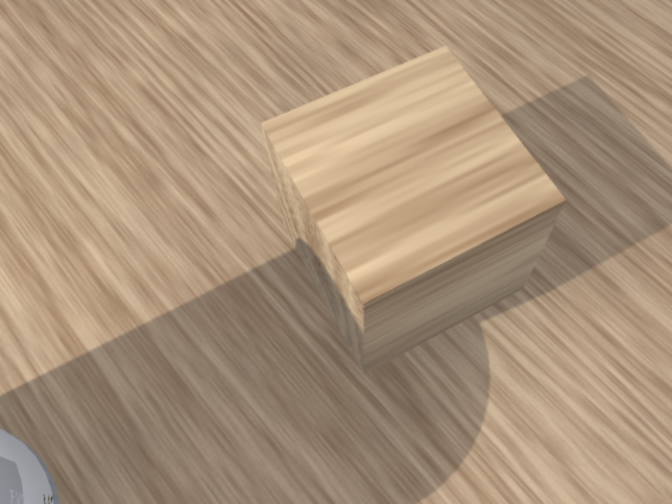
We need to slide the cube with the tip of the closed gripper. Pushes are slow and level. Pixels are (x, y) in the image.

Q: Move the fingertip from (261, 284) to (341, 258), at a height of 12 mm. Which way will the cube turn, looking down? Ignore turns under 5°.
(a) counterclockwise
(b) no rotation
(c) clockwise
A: b
